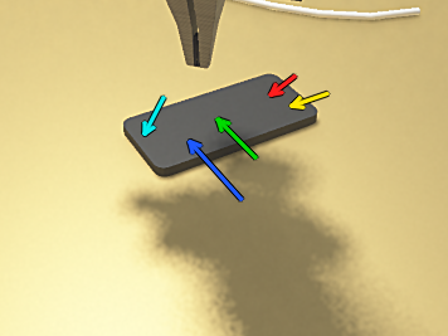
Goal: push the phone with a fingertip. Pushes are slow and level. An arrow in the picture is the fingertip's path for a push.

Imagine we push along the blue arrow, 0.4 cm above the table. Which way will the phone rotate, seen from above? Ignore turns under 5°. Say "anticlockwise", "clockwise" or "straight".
clockwise
